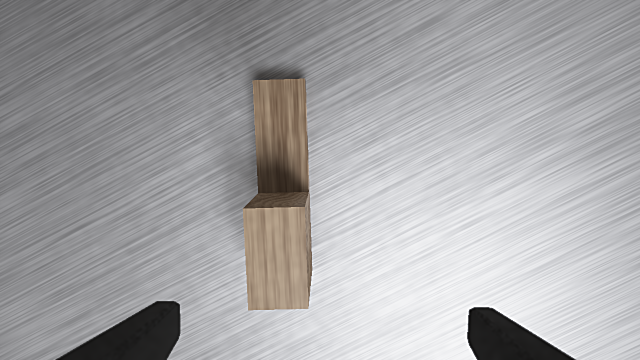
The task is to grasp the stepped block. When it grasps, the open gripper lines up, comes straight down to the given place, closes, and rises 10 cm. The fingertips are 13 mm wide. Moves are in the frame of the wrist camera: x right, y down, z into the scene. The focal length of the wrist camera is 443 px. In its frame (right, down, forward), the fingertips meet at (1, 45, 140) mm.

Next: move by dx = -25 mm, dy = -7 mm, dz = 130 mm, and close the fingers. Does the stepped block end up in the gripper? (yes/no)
yes

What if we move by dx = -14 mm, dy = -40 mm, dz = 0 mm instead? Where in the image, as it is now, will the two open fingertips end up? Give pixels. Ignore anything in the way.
(134, 193) and (421, 198)

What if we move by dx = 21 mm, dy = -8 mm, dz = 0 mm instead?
(247, 293) and (535, 298)

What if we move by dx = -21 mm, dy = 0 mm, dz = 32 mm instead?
(152, 293) and (386, 298)

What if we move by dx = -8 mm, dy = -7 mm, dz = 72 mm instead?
(211, 257) and (400, 261)

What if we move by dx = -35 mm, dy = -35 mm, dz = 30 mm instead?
(113, 204) and (349, 207)
